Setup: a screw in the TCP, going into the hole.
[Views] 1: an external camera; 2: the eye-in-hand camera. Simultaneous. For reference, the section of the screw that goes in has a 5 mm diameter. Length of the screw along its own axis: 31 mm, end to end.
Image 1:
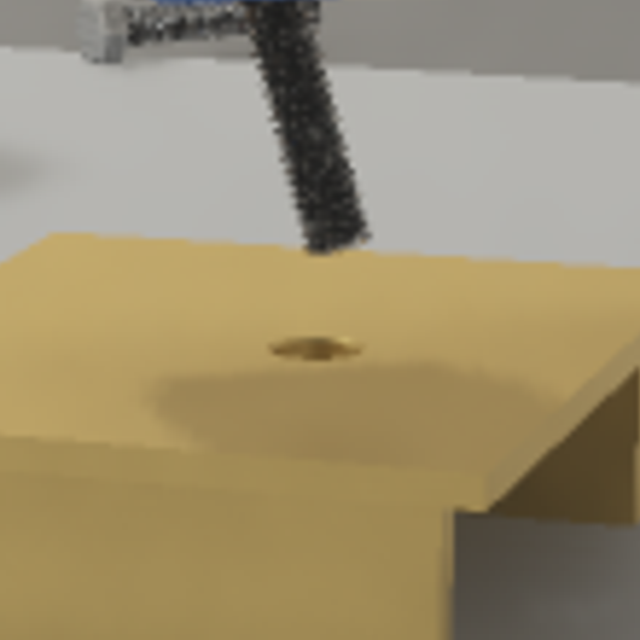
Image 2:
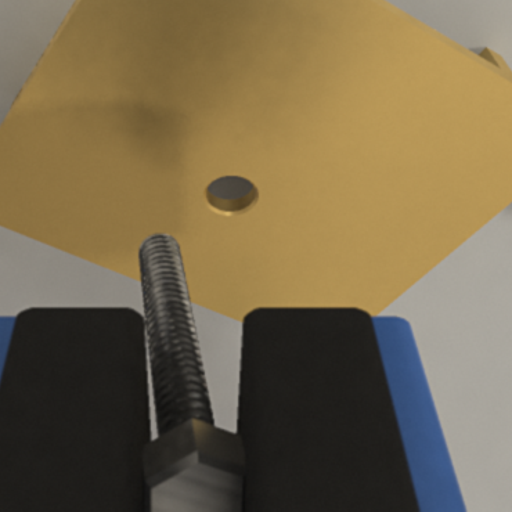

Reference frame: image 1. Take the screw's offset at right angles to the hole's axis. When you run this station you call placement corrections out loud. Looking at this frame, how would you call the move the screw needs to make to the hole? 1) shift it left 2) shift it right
1

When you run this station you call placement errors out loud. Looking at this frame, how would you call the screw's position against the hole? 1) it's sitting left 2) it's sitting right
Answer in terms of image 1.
2

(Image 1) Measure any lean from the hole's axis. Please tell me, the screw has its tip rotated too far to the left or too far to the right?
Too far to the right.

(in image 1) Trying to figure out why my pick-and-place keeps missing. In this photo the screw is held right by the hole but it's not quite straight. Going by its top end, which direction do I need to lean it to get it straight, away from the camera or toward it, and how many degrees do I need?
Toward the camera, 5°

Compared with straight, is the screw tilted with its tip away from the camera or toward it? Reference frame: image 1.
It's tilted with its tip toward the camera.

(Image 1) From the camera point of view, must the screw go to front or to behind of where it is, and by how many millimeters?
To behind, 8.8 mm

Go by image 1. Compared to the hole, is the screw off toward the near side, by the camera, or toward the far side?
Toward the near side, 8.8 mm.
